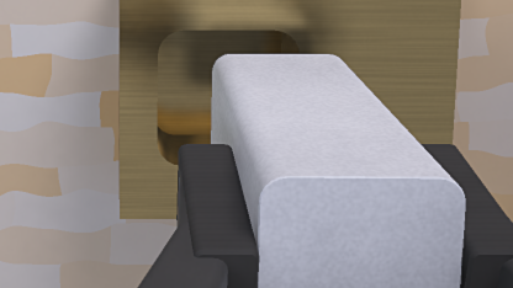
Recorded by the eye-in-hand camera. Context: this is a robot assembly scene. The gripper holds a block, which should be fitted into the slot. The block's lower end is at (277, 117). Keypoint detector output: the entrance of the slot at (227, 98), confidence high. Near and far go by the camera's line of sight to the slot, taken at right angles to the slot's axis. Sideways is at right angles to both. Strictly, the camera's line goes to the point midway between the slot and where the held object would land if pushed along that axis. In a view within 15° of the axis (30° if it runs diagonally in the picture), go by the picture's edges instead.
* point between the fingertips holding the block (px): (314, 184)
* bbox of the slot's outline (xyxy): [157, 30, 300, 165]
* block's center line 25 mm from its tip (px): (299, 160)
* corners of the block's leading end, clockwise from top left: (212, 53), (346, 54), (341, 181), (210, 180)
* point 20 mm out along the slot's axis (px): (239, 126)
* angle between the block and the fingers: 9.5°

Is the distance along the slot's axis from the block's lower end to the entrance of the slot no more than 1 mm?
no
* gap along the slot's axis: 14 mm
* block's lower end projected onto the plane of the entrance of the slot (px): (266, 98)

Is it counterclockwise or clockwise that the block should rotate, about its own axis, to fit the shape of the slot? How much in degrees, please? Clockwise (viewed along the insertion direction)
0.0°

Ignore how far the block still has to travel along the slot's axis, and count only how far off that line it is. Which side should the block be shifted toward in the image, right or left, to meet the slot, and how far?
Left, 8 mm

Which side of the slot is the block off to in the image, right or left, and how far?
Right, 8 mm

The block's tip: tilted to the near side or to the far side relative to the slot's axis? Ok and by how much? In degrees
near side, 0.1°
